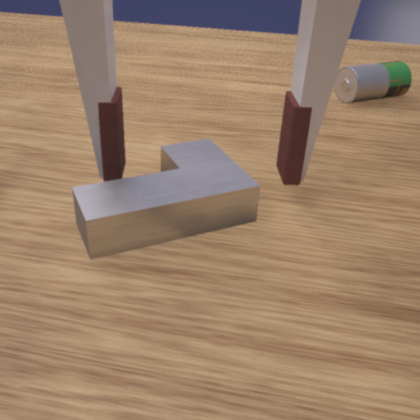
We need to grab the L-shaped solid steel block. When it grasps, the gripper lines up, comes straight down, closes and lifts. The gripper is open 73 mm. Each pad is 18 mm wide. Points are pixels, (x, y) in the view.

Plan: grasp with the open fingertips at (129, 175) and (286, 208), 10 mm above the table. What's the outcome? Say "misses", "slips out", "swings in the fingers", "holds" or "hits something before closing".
holds
